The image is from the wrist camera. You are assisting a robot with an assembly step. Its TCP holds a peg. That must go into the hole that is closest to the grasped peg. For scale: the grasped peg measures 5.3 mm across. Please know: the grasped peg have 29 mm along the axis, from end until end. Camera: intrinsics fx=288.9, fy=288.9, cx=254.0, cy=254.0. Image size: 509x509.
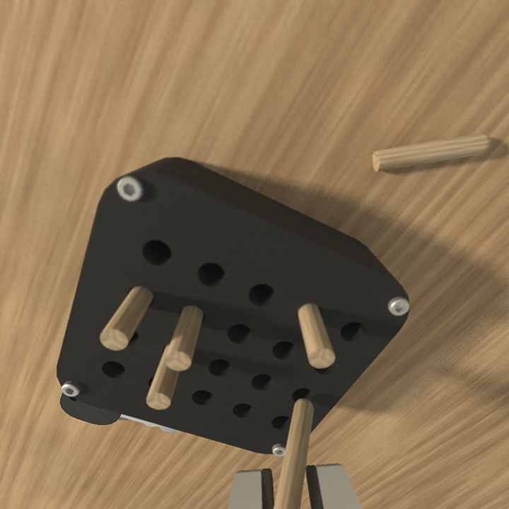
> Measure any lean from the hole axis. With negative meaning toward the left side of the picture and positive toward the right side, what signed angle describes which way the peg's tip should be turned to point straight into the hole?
-17°
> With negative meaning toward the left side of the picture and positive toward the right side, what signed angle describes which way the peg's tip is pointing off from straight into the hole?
+17°
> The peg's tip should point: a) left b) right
a
